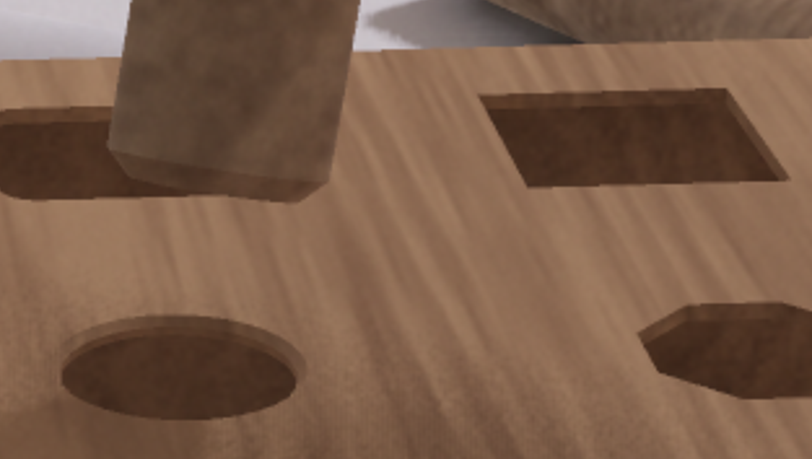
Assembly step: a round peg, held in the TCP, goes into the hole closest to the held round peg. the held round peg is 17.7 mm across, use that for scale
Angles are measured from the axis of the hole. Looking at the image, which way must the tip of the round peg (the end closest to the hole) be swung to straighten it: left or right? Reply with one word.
right
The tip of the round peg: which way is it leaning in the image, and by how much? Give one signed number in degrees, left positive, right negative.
7°
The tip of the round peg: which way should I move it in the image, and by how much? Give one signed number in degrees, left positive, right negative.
-7°
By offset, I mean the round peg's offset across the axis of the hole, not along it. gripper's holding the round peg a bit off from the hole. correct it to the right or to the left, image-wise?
to the left
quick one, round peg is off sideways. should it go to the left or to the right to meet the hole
to the left
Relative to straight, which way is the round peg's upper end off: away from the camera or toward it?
Its upper end is off away from the camera.
